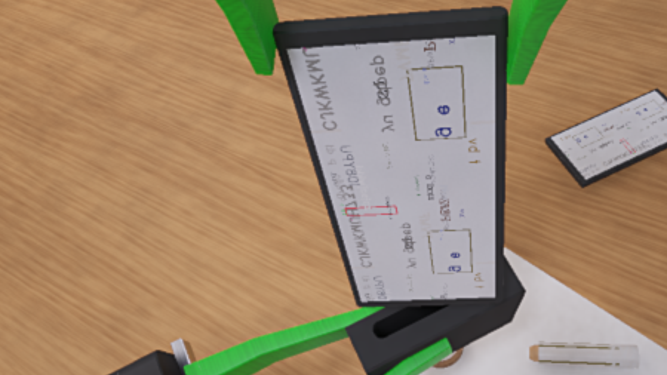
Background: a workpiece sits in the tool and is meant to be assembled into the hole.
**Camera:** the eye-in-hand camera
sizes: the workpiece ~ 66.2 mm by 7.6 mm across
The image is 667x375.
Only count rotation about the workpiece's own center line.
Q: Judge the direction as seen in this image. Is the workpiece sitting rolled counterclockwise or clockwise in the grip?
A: clockwise
